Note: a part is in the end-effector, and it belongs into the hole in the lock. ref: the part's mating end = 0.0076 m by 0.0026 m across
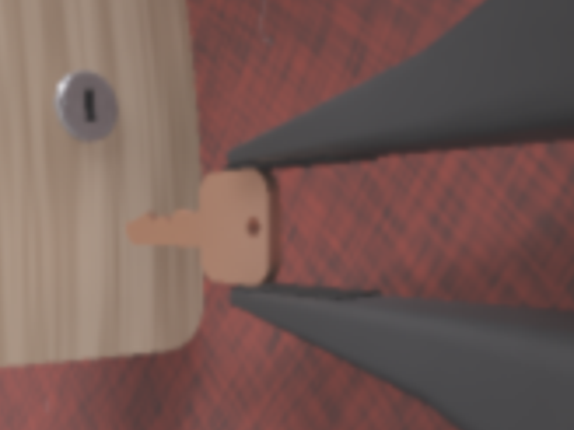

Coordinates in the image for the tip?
(129, 227)

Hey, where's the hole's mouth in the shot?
(89, 105)

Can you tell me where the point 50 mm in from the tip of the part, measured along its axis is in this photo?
(270, 227)

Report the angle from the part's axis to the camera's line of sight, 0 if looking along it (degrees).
33°

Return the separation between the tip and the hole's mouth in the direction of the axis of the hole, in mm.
6 mm

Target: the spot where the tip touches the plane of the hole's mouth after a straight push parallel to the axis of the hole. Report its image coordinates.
(115, 227)

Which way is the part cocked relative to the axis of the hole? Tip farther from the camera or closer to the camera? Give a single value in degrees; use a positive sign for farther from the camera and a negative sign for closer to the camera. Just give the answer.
0

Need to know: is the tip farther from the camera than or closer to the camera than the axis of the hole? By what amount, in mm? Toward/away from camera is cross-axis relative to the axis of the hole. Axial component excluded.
farther, 2 mm

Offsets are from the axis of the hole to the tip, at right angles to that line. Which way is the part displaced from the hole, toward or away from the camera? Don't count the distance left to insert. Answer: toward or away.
away

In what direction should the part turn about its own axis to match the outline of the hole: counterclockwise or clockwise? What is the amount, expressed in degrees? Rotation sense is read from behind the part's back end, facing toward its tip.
Unclear from this view: somewhere between 13° clockwise and 18° counterclockwise. I'd look again from closer, or from another side.

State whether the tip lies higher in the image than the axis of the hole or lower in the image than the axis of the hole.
lower

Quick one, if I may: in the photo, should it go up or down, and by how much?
Up, 30 mm

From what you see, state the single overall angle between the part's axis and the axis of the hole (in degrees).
0°
